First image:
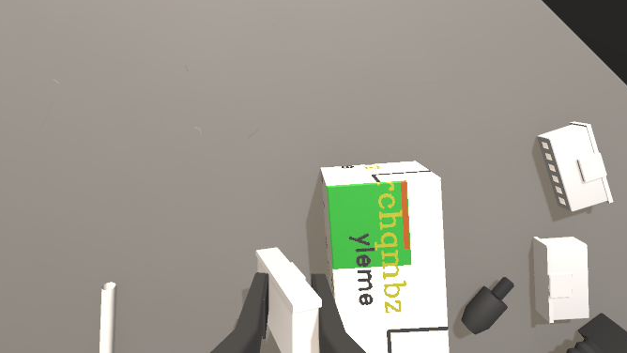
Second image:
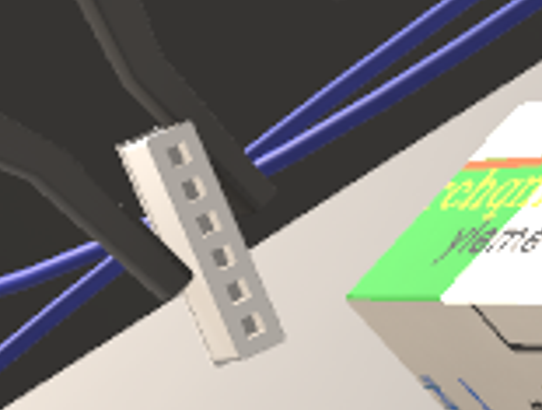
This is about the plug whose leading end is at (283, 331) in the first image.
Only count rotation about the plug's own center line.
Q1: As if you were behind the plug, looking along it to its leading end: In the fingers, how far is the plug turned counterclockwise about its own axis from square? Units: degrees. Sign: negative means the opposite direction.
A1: 21

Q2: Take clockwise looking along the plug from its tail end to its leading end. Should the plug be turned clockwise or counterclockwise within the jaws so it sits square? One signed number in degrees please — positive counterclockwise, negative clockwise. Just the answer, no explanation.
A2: -21

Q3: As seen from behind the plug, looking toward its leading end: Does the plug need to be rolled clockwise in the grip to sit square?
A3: Yes
